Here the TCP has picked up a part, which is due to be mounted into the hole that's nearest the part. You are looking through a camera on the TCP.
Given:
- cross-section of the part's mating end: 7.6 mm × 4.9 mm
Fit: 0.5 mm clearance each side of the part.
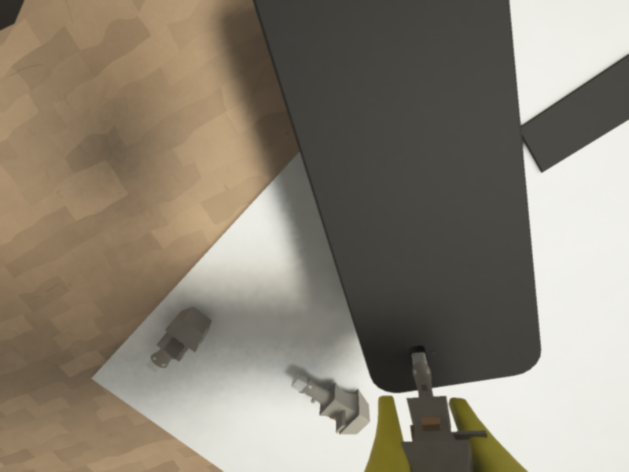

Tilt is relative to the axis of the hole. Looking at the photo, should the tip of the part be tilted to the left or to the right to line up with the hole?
To the left.
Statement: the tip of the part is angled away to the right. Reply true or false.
true
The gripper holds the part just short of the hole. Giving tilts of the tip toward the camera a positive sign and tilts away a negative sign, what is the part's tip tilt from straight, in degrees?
+5°
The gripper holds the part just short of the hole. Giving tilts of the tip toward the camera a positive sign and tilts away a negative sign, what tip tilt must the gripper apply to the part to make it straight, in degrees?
-5°
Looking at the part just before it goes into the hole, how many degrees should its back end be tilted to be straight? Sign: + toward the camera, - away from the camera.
+5°
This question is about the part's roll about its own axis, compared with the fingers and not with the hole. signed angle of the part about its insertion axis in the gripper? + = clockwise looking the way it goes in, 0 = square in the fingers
-15°
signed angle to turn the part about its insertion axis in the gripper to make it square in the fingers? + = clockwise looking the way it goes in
+15°
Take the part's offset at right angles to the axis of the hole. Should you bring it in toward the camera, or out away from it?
In toward the camera
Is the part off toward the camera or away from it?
away
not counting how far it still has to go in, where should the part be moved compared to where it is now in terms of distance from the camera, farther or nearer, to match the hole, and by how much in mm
nearer, 1.3 mm
